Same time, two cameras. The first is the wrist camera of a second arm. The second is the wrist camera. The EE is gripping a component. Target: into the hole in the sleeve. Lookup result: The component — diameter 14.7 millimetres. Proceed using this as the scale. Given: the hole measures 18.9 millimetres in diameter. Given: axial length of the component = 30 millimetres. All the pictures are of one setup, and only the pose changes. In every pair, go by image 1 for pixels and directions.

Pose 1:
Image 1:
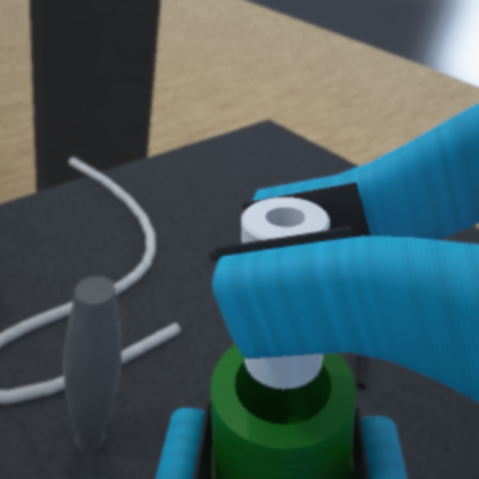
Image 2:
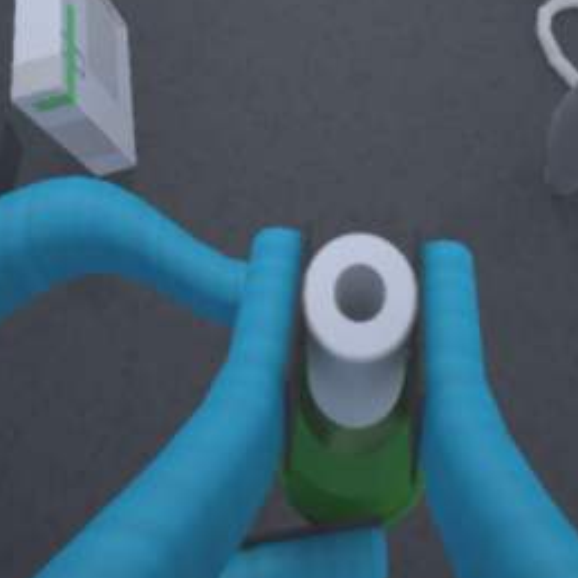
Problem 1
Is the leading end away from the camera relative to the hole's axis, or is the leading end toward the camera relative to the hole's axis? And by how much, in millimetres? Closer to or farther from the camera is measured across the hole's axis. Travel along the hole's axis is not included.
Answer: 0.0 mm
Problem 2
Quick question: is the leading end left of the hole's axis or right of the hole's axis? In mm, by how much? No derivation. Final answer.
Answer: 0.0 mm
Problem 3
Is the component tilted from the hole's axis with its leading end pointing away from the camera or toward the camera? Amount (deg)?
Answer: 0°
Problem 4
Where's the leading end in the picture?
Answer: [283, 356]
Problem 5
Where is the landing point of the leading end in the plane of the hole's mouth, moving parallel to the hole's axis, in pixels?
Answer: [282, 381]

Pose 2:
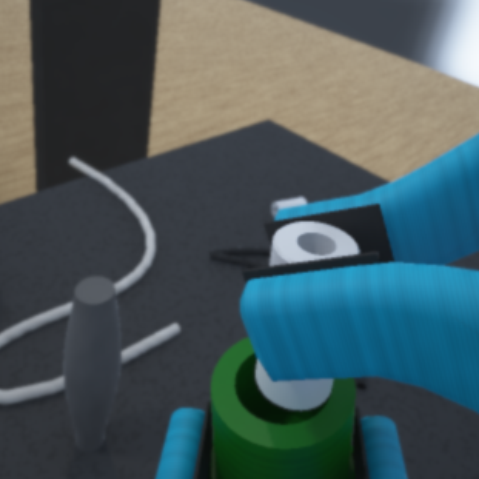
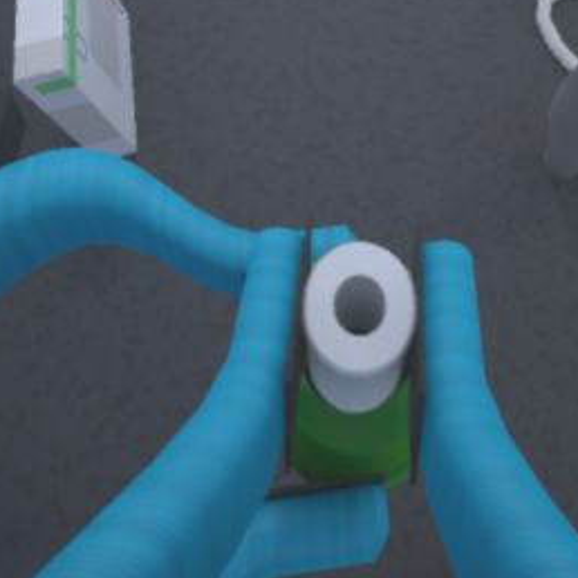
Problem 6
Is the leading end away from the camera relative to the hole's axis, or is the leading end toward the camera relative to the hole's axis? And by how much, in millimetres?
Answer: Toward, 0.4 mm
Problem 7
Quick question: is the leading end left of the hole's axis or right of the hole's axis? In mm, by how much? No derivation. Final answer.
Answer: Right, 2.1 mm
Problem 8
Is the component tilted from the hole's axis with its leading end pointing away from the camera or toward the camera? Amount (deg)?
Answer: Away, 1°
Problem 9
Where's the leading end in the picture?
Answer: [293, 376]
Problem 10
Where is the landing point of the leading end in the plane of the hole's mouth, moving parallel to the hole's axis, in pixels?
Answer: [293, 383]

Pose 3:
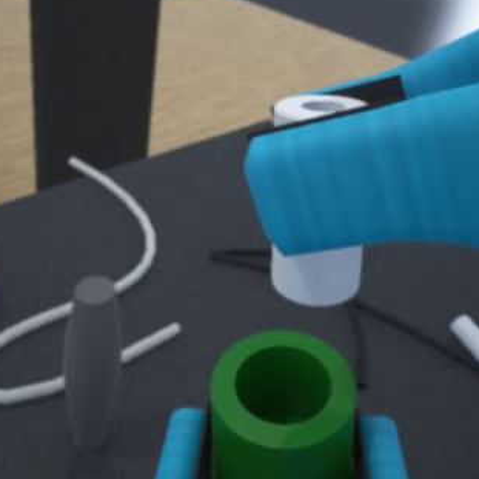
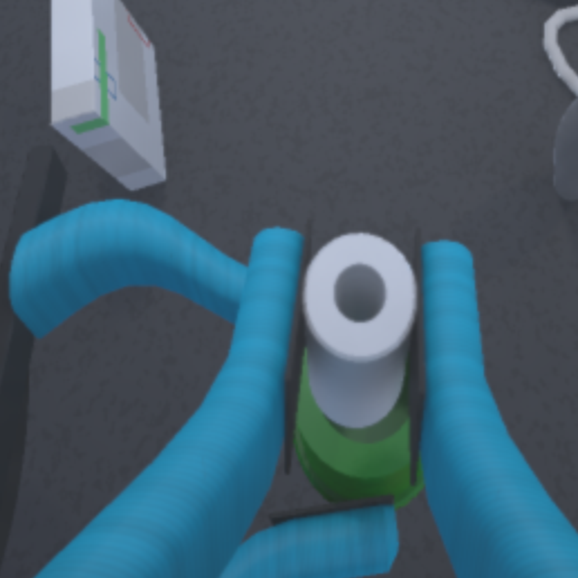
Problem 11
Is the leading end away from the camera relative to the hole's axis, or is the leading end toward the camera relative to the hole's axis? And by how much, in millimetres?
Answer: Toward, 1.9 mm
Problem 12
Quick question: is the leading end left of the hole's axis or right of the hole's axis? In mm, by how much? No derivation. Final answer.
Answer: Right, 5.3 mm
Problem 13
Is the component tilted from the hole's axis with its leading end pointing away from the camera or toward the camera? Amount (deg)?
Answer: Toward, 2°
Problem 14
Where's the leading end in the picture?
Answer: [315, 278]
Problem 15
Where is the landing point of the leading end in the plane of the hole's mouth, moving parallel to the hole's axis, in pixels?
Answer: [310, 391]
